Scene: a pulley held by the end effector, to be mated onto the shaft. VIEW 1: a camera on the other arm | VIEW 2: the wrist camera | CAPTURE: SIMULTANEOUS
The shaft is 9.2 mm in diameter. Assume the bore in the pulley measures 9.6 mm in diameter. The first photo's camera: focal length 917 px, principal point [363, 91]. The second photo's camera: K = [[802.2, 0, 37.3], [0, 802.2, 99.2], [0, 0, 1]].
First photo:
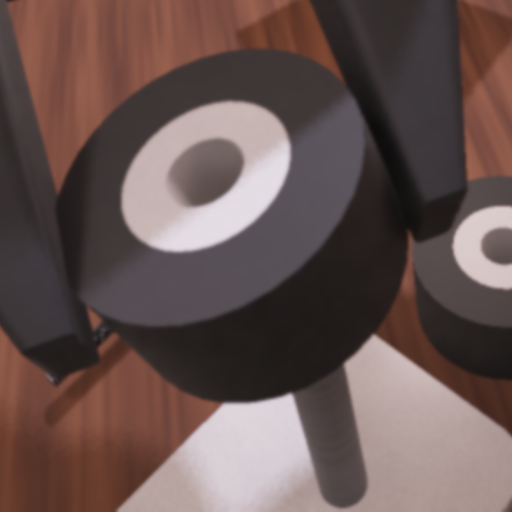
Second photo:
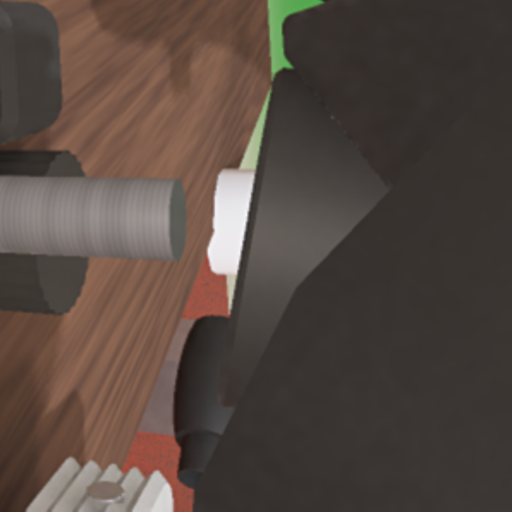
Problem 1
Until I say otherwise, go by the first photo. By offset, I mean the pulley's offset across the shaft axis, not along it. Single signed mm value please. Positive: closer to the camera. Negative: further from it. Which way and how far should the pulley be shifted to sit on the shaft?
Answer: -2.7

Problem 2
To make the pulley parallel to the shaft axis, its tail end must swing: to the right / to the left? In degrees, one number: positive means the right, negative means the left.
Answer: 12.1

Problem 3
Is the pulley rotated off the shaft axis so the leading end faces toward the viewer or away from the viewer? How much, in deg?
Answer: 1.4° away
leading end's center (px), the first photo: [269, 263]
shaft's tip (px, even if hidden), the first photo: [292, 273]
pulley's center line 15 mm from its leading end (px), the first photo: [223, 198]
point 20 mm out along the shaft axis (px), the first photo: [268, 176]
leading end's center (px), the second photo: [246, 231]
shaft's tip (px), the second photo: [178, 219]
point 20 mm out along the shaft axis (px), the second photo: [371, 226]
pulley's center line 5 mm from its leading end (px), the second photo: [292, 241]
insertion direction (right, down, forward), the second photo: [-0.93, 0.02, 0.38]
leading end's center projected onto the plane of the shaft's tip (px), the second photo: [185, 229]
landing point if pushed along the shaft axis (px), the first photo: [277, 294]

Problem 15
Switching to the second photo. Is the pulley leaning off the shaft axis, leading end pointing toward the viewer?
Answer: yes

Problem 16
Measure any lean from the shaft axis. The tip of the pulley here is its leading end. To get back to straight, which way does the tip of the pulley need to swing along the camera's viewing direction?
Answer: Away from the camera

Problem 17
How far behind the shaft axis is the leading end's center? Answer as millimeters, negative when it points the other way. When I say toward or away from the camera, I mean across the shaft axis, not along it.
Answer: 3.6

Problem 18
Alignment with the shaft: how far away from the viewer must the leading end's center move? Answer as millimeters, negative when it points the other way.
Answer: -3.6
